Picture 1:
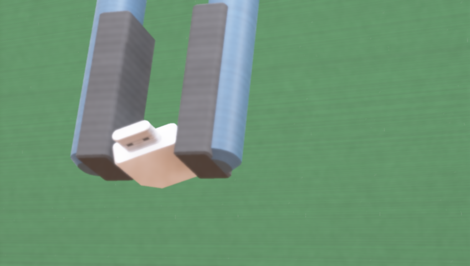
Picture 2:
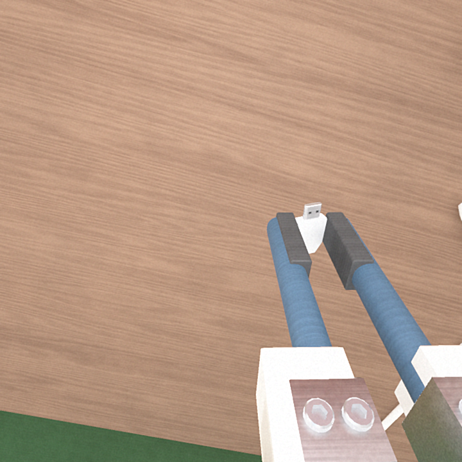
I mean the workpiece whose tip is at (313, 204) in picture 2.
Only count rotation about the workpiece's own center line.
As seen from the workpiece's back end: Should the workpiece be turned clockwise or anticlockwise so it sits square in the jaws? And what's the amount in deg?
18° anticlockwise

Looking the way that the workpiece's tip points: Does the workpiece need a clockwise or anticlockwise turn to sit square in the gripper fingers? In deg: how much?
18° anticlockwise

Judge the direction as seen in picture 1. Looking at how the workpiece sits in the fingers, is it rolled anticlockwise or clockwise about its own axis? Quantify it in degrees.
18° anticlockwise

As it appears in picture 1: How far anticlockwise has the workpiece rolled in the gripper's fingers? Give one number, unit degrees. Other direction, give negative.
18
